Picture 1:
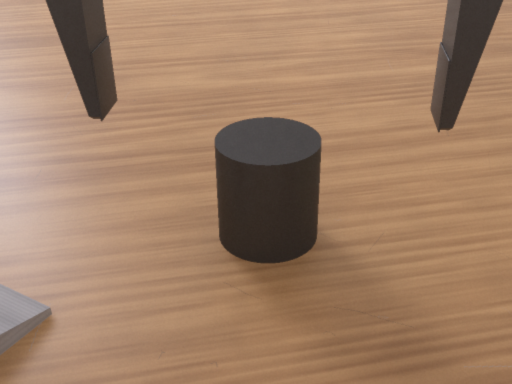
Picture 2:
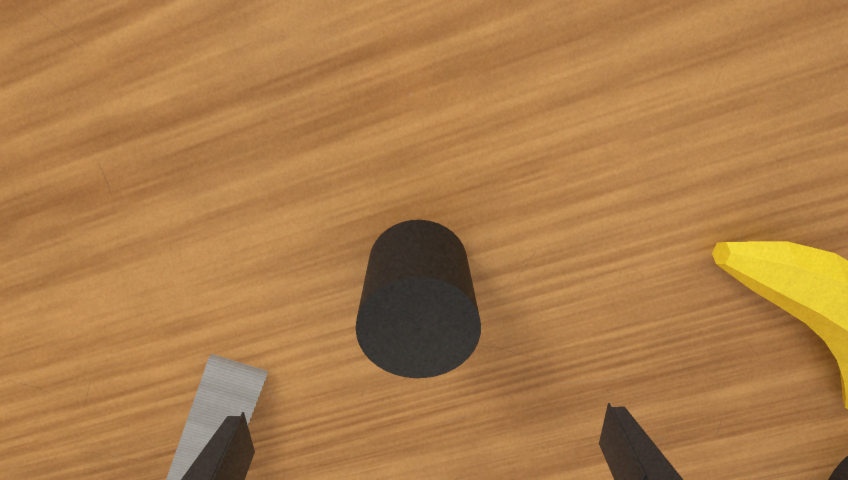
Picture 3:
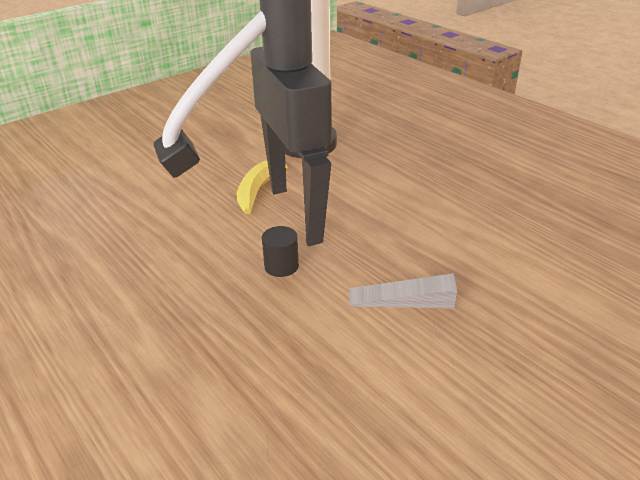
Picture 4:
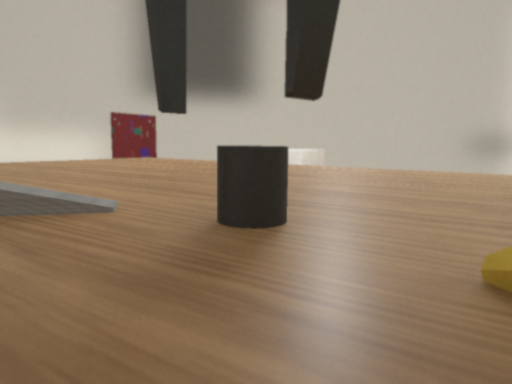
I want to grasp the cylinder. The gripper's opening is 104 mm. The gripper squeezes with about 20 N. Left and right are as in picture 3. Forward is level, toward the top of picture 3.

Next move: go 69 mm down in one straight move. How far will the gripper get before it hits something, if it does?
About 61 mm
